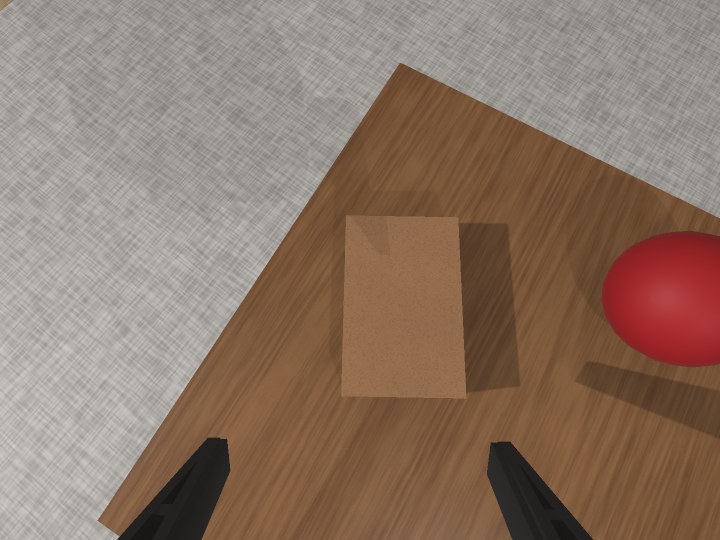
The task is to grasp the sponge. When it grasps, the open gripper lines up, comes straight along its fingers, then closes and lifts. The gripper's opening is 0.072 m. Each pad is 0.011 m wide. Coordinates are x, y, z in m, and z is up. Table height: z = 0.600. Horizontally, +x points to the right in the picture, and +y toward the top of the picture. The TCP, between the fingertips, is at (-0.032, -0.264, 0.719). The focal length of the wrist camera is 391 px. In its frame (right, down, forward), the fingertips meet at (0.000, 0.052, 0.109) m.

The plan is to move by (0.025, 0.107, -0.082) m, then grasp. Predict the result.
The fingers miss it, and close on air.

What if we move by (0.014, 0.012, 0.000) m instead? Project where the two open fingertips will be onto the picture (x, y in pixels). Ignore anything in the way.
(280, 410) and (532, 413)

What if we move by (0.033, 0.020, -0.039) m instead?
(352, 376) and (538, 378)

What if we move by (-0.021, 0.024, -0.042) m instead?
(216, 364) and (397, 366)
